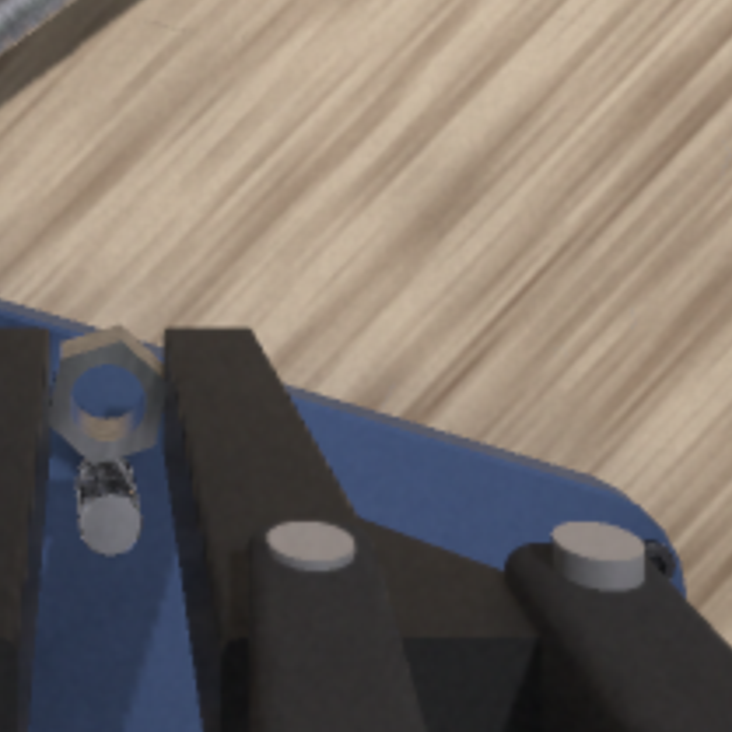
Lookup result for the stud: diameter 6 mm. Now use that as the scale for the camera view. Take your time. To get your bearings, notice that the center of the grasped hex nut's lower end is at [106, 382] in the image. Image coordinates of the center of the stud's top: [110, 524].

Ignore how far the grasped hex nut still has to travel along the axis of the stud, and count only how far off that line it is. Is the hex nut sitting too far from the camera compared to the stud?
No
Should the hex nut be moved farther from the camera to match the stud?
Yes
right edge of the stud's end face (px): [141, 519]
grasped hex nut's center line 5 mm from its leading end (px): [107, 402]
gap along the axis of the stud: 3.0 mm
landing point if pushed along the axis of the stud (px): [105, 373]
